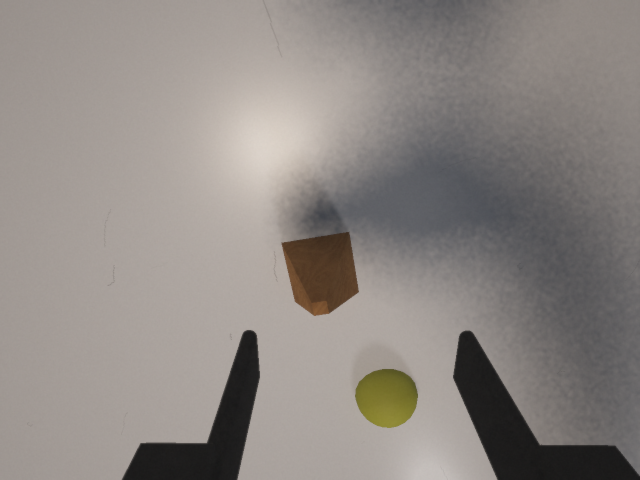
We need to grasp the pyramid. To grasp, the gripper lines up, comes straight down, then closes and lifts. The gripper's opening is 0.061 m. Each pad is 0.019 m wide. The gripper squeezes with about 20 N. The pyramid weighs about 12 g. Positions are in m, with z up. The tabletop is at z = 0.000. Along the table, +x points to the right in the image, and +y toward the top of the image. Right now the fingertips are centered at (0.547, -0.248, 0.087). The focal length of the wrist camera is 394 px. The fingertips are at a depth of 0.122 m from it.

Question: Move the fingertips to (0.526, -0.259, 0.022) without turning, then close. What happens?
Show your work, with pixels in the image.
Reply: Open fingertips: (237, 285) and (365, 285)
Their height above the table: 0.022 m
Way in: clear.
The fingers overlap it by 0.019 m from their tips.
Width at the pads: 0.020 m
Once gripped, the pads press on it about 20° from head-on.
Weight: about 12 g
Center of mass: (320, 278), 0.000 m horizontally from the middle of where it's gripped
The pads can hold that.
Answer: It's held firmly, and lifts cleanly.
